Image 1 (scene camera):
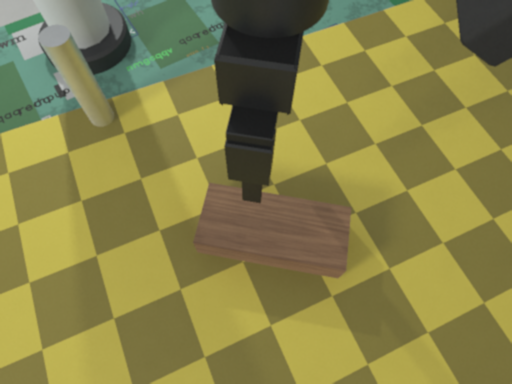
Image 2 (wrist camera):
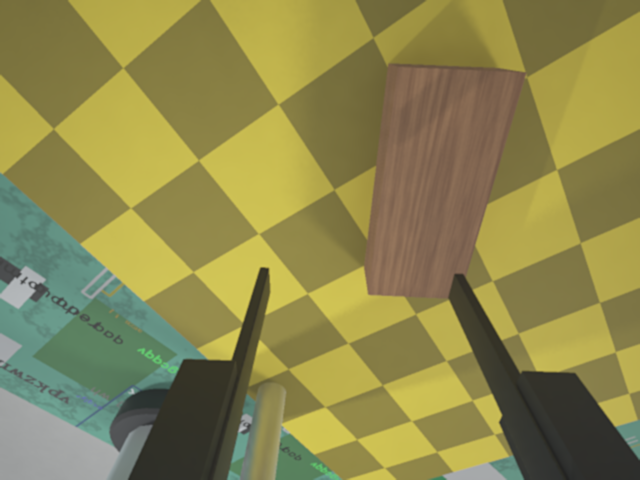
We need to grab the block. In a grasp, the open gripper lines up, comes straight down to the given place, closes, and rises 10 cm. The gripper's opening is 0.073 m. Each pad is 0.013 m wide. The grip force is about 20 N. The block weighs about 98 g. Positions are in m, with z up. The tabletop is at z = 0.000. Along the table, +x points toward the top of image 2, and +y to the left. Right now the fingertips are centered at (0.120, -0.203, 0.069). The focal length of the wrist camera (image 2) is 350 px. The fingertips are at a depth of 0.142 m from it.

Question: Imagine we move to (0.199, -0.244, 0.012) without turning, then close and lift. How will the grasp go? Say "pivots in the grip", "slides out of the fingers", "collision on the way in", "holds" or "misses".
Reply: holds

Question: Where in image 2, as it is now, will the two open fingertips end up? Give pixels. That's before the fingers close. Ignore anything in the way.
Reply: (371, 56) and (539, 60)

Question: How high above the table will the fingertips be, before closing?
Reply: 0.012 m
